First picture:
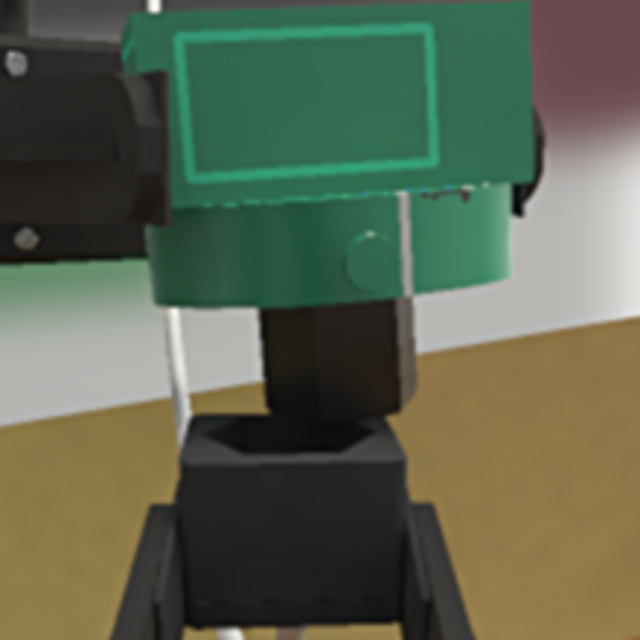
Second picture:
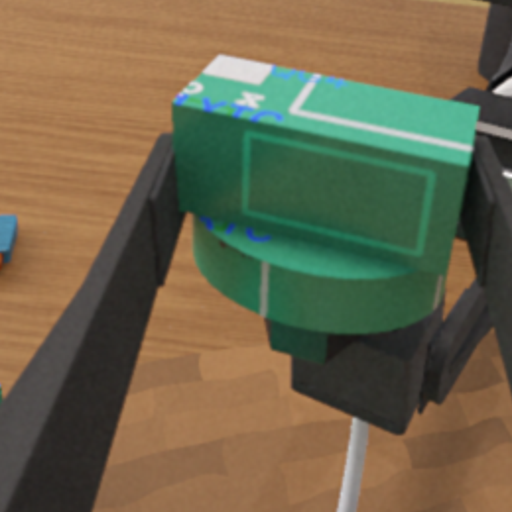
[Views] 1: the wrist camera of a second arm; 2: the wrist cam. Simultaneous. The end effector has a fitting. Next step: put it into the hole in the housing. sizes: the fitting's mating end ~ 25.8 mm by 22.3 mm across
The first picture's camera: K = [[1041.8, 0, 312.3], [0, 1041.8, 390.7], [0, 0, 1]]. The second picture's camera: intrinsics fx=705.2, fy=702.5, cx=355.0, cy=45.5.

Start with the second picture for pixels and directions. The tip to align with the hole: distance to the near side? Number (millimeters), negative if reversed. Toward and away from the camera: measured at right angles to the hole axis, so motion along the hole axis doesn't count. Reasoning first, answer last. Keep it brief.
The second picture: tip at [311, 322], hole at [370, 299]
The first picture: tip at [342, 405], hole at [290, 433]
Let g be the gap along the axis, d the offset away from the second picture's camera, and s the offset to the right in the second picture
s ≈ -14.1 mm
In the second picture it looks -6.2 mm out along the axis: 0.73 g + 0.68 d + 0.03 s = -6.2
In the first picture it looks 4.5 mm out along the axis: 0.97 g - 0.23 d - 0.11 s = 4.5
Solving: g = 0.8 mm, d = -9.4 mm
Answer: -9.4
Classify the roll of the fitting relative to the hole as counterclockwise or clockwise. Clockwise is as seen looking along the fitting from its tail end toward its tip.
counterclockwise
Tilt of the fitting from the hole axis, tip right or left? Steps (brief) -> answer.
Tip at [311, 322]
50 mm back along its center line: [326, 145]
If it were straight, that would be at [315, 140]
The difference has a component of 12.0 px right
At about 4.81 px/mm, that's 12.0 / 4.81 = 2.5 mm
Its tail end leans asin(2.5 / 50) = 3° that way, so its tip points left
Answer: left
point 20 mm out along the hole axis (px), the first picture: [288, 299]
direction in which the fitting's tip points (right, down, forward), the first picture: [0.06, 0.98, 0.21]
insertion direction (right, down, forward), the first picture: [0.01, 0.98, 0.22]
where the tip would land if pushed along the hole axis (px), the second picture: [311, 325]
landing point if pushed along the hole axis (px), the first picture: [342, 410]
